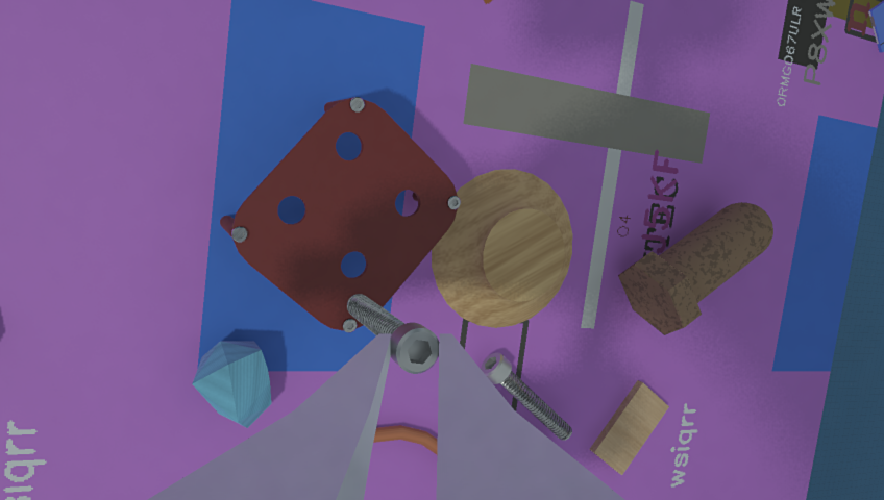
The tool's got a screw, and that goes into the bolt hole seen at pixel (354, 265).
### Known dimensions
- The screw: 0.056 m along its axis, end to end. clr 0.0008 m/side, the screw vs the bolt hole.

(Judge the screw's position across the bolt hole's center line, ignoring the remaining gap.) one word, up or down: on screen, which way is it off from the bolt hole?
down

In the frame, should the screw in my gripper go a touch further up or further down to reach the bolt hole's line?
up

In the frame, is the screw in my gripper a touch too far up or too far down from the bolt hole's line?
down

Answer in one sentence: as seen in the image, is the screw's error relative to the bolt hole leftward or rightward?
Its error is leftward.

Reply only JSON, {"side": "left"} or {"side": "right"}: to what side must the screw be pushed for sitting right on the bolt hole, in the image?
{"side": "right"}
